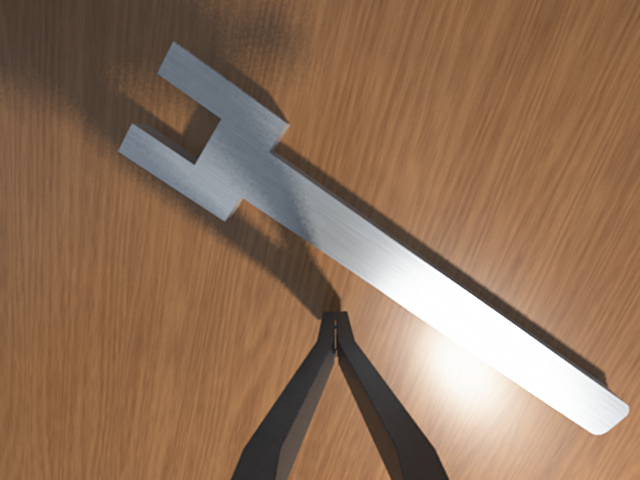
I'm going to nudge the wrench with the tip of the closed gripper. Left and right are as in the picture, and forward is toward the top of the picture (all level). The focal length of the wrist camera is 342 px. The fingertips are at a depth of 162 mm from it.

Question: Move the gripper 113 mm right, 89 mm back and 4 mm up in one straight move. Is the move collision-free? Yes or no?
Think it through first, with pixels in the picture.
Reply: Path of the gripper's tip: (335, 322) to (546, 478)
Height above the table: 5 mm to 9 mm
Nothing is in the way.
Answer: Yes
